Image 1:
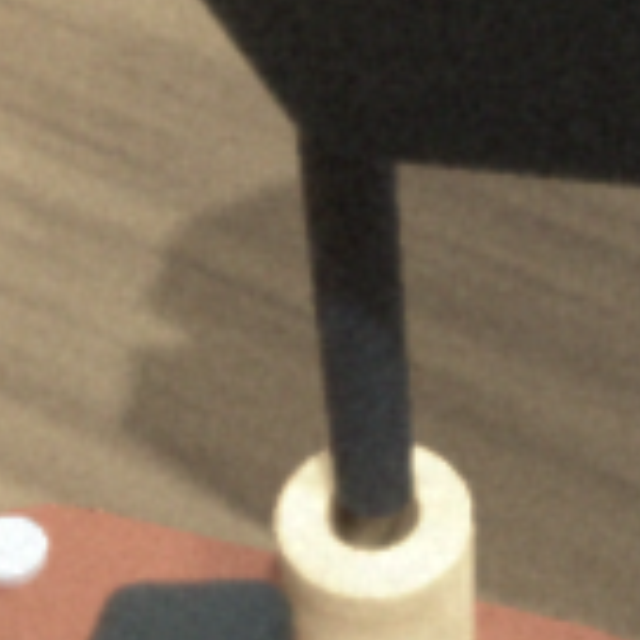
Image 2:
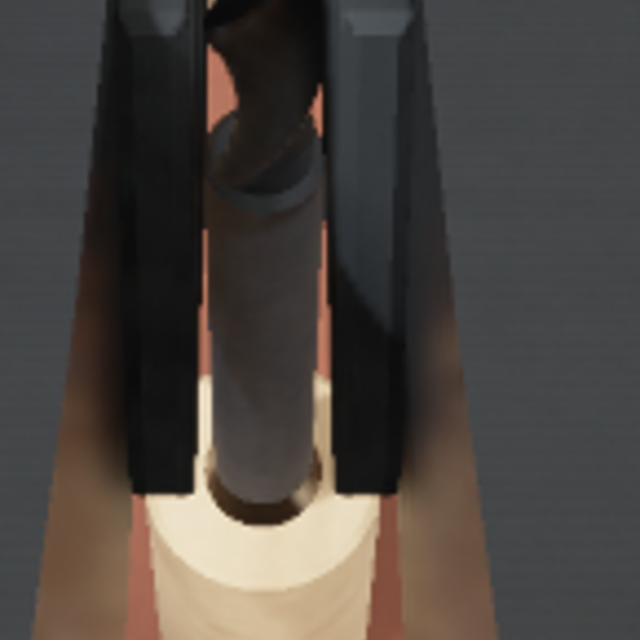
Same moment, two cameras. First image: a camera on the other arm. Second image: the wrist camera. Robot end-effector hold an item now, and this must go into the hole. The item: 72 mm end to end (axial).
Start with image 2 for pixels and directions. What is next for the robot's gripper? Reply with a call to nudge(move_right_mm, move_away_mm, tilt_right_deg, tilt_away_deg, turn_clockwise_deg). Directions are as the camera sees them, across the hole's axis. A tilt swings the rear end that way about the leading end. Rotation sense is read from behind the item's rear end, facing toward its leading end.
nudge(0.0, 0.2, 0, 0, 0)
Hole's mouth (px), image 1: (373, 512)
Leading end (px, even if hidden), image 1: (375, 490)
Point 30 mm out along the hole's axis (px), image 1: (344, 143)
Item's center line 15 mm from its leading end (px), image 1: (360, 319)
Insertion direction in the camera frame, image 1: [0.02, 0.56, 0.82]
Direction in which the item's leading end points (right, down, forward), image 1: [0.03, 0.57, 0.82]
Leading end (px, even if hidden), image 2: (263, 459)
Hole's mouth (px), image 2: (262, 470)
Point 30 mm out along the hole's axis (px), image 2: (262, 202)
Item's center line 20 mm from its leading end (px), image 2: (263, 286)
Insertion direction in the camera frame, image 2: [0.00, 0.53, 0.85]
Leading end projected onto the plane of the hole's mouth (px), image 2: (263, 474)
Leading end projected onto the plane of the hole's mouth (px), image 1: (377, 512)
